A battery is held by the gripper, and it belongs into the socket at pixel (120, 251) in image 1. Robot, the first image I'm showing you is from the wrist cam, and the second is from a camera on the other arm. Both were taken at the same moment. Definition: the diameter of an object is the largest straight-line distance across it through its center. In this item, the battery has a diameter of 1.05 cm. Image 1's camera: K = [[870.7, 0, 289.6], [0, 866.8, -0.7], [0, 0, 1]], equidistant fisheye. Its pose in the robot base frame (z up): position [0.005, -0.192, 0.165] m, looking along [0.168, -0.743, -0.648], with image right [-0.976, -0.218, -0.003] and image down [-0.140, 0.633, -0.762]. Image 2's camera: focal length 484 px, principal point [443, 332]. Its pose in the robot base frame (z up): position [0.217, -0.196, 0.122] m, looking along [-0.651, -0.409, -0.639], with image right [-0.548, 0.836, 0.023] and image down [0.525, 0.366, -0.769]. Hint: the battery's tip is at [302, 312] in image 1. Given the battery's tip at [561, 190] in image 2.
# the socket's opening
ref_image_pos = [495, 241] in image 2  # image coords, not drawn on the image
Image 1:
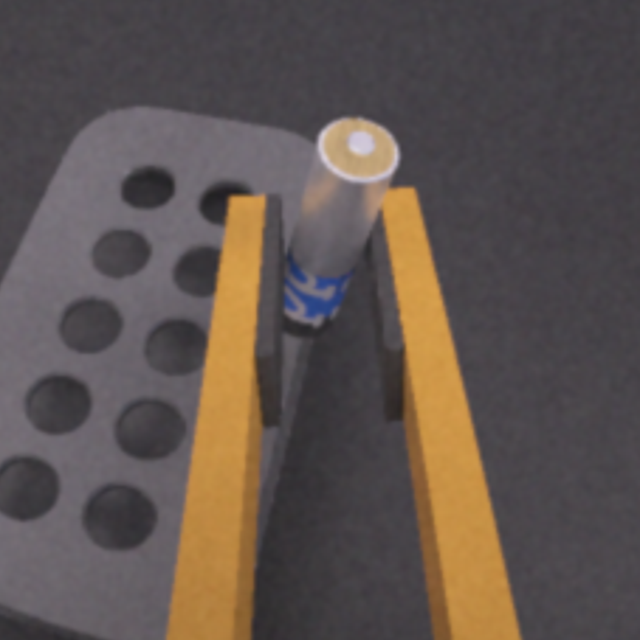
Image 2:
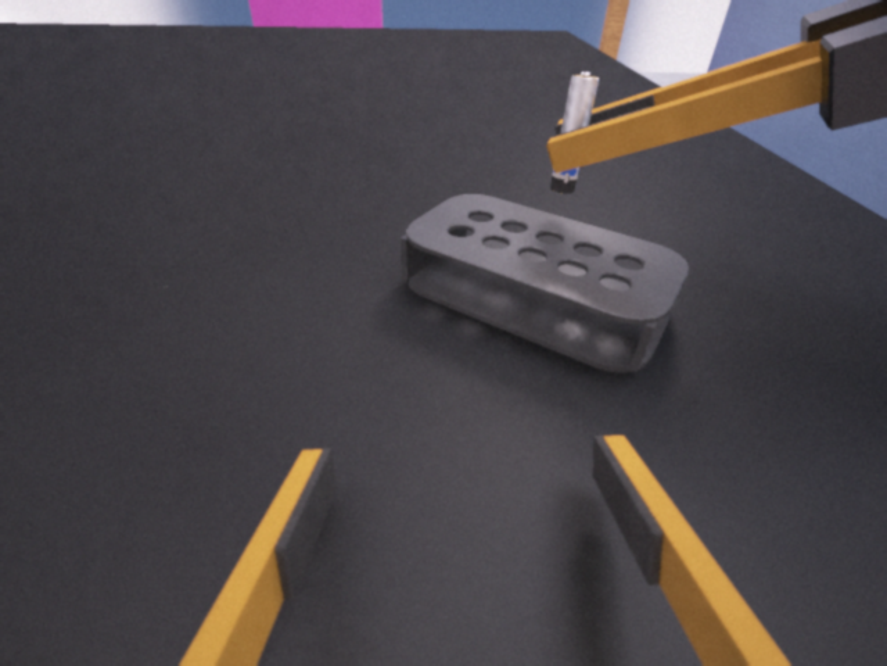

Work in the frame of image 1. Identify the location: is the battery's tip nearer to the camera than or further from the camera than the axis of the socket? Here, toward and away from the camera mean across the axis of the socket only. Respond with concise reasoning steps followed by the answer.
Image 1: leading end at [302, 312], socket at [120, 251]
Image 2: leading end at [561, 190], socket at [495, 241]
Let g be the gap along the axis, d the offset away from image 1's camera, and s the offset to the right in image 1
s ≈ 30.3 mm
In image 1 it looks -18.0 mm out along the axis: 0.57 g + 0.81 d - 0.13 s = -18.0
In image 2 it looks 24.0 mm out along the axis: 0.88 g + 0.02 d + 0.48 s = 24.0
Solving: g = 11.3 mm, d = -25.3 mm
So: nearer

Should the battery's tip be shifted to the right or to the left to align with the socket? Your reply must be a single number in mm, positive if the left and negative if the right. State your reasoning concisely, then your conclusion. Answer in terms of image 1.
Leading end at [302, 312], socket at [120, 251]
Gap along the axis ≈ 11.3 mm
Pushed straight in, it lands at [301, 342]
Its miss has a component of 165.5 px to the right
Scale that way ≈ 5.46 px/mm
Offset = 165.5 / 5.46 = 30.3 mm
So: 30.3
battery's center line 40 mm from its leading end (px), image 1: [353, 166]
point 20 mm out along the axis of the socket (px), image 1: [102, 189]
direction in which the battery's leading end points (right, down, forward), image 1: [-0.15, 0.75, 0.64]
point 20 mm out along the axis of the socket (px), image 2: [500, 194]
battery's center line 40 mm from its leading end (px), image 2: [583, 88]
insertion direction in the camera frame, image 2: [-0.02, 0.77, 0.64]
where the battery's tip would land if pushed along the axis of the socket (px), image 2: [557, 214]

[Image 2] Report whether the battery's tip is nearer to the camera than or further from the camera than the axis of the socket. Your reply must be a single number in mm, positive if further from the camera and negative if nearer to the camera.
31.1
